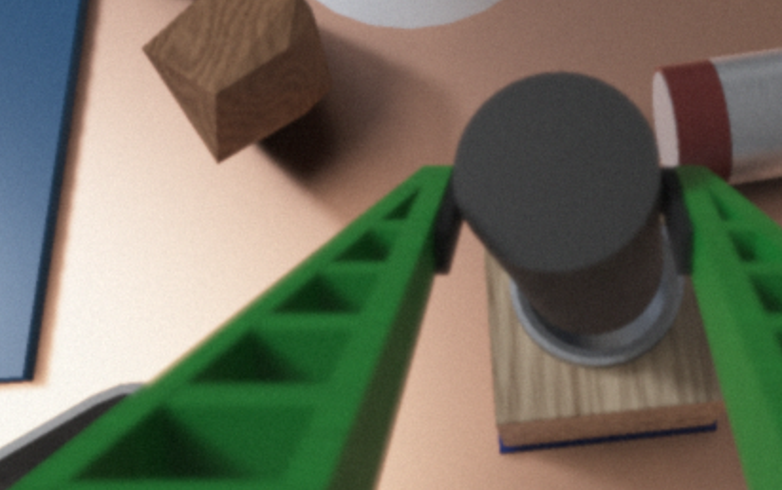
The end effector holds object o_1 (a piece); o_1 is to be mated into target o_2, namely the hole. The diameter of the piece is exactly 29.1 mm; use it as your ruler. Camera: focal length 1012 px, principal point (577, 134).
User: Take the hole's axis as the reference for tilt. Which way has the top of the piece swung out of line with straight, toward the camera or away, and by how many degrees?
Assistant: Toward the camera, 6°
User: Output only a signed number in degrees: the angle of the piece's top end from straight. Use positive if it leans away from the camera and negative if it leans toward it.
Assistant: -6
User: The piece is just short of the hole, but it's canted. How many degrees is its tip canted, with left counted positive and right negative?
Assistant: -5°
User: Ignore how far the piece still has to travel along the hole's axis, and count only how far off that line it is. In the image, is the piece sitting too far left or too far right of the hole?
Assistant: Left
